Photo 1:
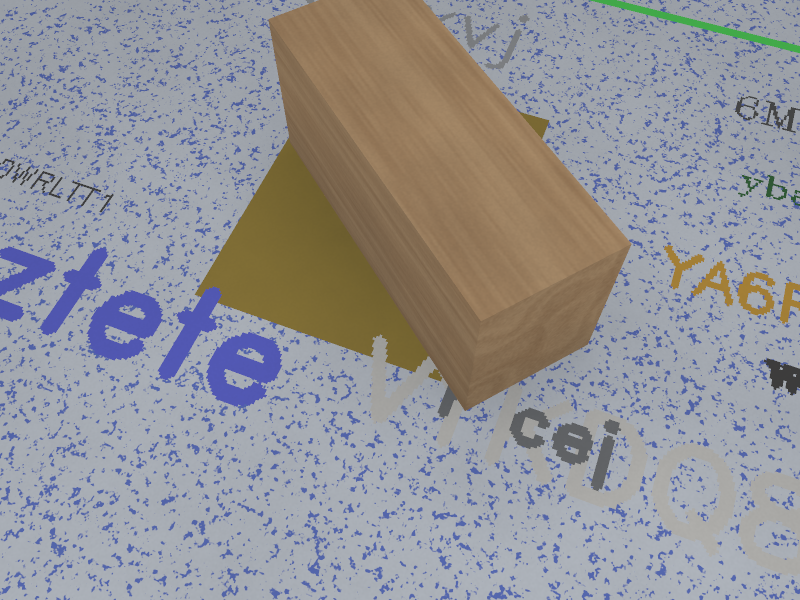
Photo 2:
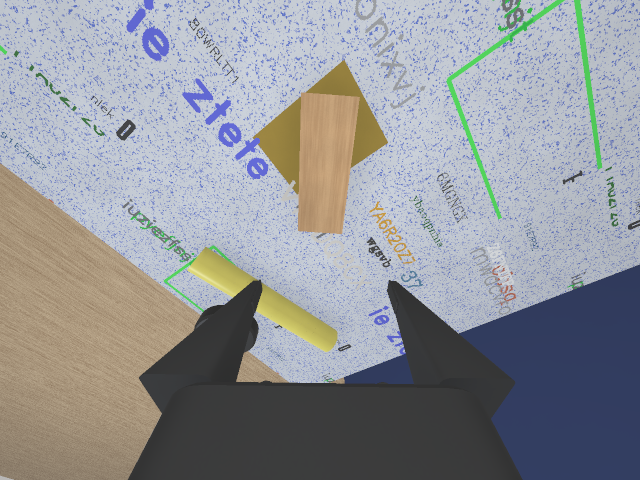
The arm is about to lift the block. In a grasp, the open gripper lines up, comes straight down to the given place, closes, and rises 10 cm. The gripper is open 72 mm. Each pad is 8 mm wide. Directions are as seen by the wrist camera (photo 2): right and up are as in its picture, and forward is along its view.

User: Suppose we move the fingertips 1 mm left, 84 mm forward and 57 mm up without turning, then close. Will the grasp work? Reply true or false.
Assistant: true

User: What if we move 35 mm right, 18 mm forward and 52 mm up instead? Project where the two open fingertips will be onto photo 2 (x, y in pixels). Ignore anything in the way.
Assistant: (322, 199) and (434, 199)

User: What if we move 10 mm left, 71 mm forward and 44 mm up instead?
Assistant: (270, 218) and (353, 218)

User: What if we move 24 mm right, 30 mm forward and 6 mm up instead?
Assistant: (305, 268) and (409, 269)

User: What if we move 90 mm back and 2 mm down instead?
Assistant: (153, 379) and (518, 383)

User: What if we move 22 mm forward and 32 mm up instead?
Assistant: (269, 230) and (378, 230)

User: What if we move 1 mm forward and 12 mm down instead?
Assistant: (262, 304) and (387, 305)

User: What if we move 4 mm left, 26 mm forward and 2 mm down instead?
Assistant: (265, 280) and (370, 281)

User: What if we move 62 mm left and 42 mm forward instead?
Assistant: (192, 274) and (288, 274)
